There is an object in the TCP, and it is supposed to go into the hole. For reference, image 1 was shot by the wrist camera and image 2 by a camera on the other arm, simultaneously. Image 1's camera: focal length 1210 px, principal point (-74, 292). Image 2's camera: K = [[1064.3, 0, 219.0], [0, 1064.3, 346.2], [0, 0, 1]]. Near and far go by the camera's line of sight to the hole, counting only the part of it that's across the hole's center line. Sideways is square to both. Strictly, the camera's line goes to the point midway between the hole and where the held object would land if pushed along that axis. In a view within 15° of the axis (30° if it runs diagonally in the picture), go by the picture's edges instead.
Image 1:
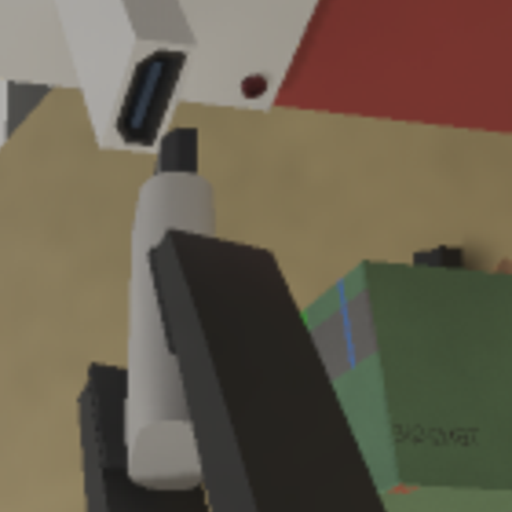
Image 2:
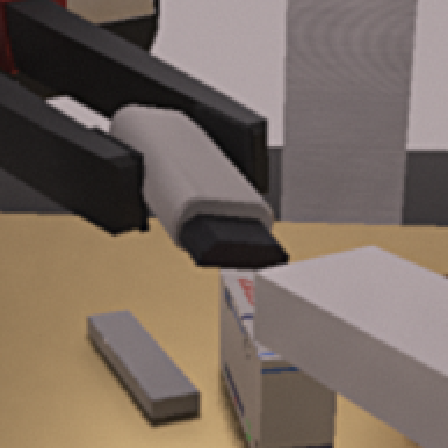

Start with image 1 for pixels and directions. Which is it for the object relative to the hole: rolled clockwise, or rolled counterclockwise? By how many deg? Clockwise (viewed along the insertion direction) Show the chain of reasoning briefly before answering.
Across its tip, its midline runs from (155, 161) to (189, 164)
Matched to the hole, that would run from (156, 159) to (188, 166)
So it's rolled about 11° counterclockwise
Final answer: Counterclockwise, 11°

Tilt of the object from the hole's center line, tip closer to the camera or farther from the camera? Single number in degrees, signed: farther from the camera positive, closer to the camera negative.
-4

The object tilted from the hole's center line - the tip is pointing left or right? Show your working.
Tip at (172, 163)
30 mm back along its center line: (171, 340)
If it were straight, that would be at (229, 315)
The difference has a component of 63.2 px left
At about 8.52 px/mm, that's 63.2 / 8.52 = 7.4 mm
Its back end leans asin(7.4 / 30) = 14° that way, so its tip points right
Final answer: Right
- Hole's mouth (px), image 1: (147, 98)
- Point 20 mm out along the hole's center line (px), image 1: (178, 182)
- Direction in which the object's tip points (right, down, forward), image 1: [0.13, -0.78, 0.61]
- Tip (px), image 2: (246, 257)
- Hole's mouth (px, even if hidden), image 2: (314, 291)
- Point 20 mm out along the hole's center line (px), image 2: (231, 248)
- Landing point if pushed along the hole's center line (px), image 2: (313, 292)
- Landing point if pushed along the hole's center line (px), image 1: (148, 97)

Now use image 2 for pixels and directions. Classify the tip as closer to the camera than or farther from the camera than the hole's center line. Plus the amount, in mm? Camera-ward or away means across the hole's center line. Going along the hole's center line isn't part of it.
Closer, 0.1 mm

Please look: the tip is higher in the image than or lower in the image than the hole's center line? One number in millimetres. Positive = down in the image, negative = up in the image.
0.1

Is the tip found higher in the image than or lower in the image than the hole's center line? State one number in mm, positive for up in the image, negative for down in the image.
-0.1
